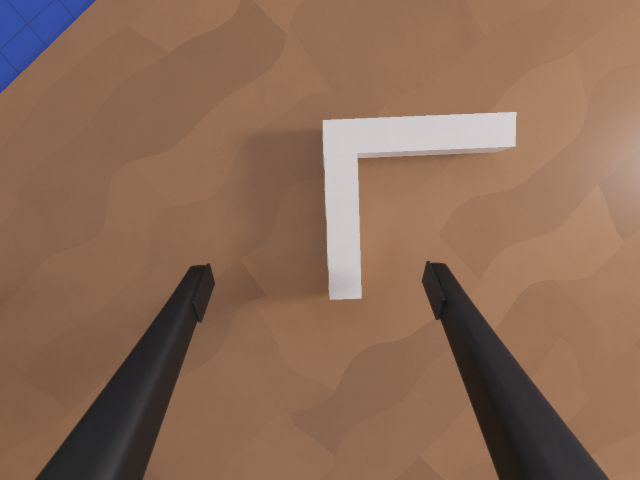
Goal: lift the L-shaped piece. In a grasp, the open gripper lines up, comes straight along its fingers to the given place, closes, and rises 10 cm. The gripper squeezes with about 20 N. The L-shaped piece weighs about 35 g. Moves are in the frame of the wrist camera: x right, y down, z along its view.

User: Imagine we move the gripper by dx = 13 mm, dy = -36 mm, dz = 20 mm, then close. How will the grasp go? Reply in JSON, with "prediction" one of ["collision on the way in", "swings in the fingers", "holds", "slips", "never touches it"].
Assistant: {"prediction": "holds"}

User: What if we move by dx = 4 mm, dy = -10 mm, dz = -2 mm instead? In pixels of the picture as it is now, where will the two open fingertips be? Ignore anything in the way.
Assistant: [222, 249] and [435, 246]

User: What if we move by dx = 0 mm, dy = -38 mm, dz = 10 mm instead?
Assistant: [220, 184] and [416, 182]

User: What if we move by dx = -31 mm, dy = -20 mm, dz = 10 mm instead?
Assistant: [150, 224] and [346, 223]
